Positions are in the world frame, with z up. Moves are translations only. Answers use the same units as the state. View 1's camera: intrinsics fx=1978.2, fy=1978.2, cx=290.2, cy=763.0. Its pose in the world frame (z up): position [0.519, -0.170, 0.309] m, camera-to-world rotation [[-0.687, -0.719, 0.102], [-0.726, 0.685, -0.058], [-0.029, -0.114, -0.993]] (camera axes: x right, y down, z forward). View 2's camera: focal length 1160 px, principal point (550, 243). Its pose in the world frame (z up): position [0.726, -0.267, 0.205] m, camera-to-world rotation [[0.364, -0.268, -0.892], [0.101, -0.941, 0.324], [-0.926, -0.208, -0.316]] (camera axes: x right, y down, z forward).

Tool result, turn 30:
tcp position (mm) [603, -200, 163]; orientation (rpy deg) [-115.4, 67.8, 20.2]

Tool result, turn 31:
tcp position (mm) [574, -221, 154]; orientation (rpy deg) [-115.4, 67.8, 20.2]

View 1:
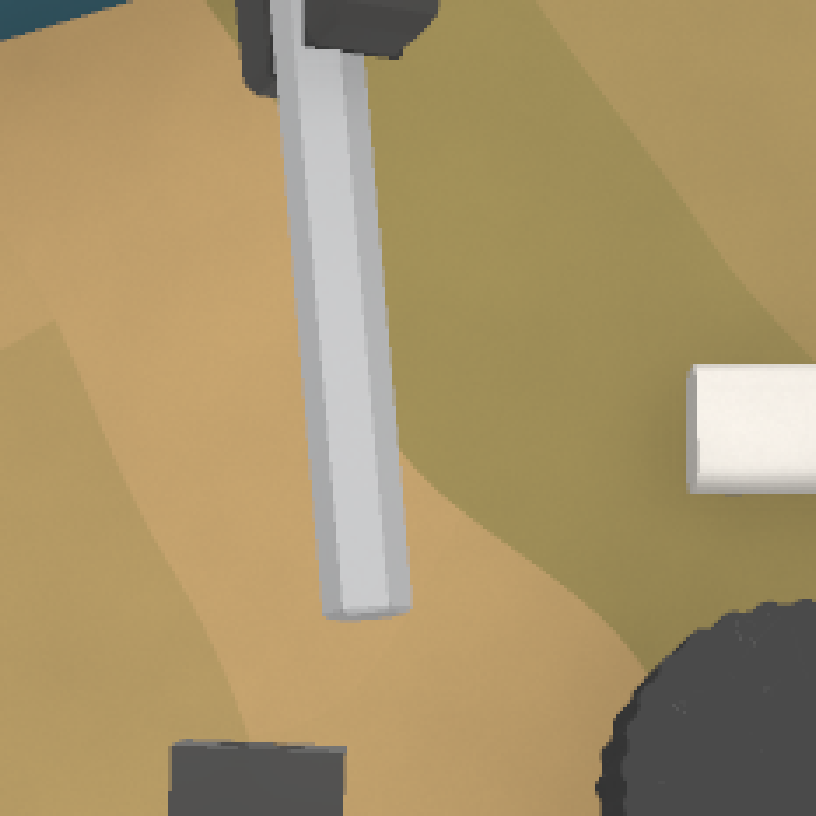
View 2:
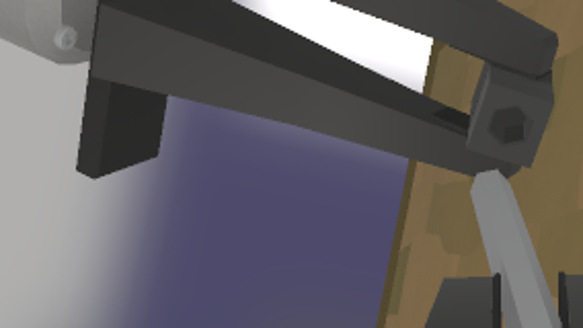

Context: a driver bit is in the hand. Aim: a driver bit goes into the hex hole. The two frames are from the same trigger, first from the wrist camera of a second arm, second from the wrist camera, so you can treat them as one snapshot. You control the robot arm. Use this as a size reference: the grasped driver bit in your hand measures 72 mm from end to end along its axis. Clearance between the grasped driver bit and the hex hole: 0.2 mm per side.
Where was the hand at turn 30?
[603, -200, 163]
